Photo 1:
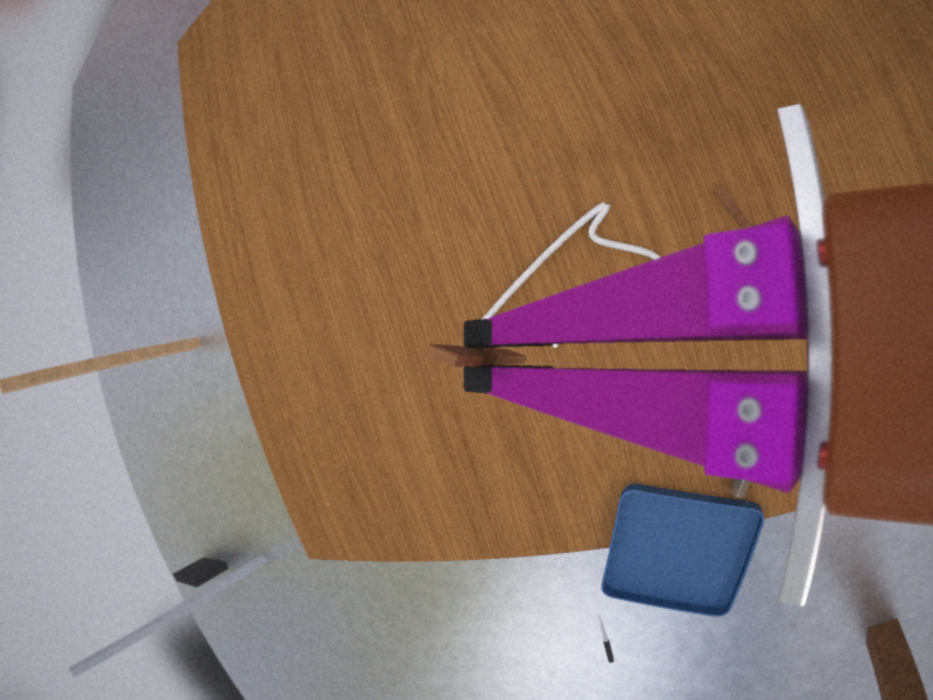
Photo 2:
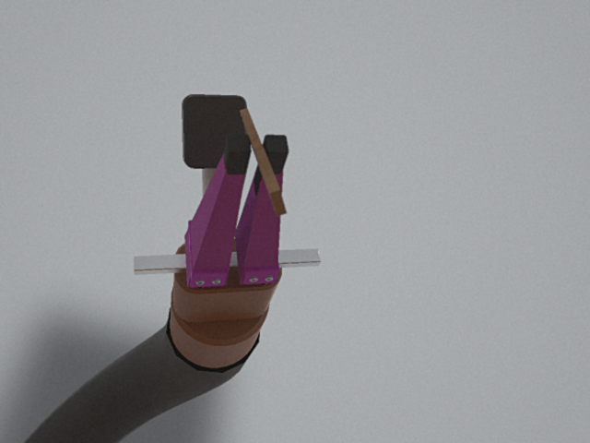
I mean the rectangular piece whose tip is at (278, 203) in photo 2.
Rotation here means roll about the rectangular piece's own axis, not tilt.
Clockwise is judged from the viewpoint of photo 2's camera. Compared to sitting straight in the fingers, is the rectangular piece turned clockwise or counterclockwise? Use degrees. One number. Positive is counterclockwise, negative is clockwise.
19.3
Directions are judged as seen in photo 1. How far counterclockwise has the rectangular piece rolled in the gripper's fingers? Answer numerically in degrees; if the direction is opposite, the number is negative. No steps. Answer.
-19.3
